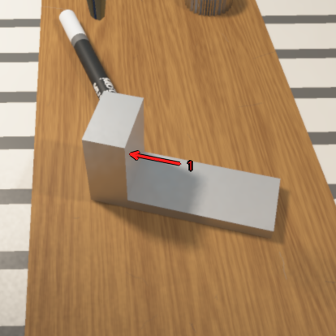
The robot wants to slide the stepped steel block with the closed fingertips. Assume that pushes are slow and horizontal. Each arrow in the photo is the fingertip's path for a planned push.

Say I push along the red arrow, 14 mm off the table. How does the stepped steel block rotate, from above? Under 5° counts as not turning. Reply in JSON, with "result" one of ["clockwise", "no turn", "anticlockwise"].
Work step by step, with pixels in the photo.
The push goes from (179, 163) to (131, 154).
In the photo, it goes mostly left.
The center of mass is at (147, 165). Projected to the push's height, it's at (147, 174).
The push's line passes above the center of mass.
Pushing left, above the center of mass, turns it counterclockwise.
Answer: {"result": "anticlockwise"}
